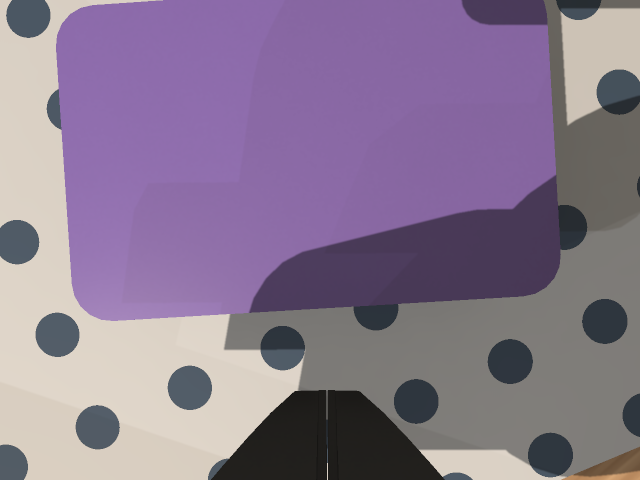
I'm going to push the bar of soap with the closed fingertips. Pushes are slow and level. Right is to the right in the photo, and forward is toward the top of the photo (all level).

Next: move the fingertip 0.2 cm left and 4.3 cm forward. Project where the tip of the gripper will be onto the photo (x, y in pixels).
(315, 190)

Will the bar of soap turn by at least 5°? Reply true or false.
false
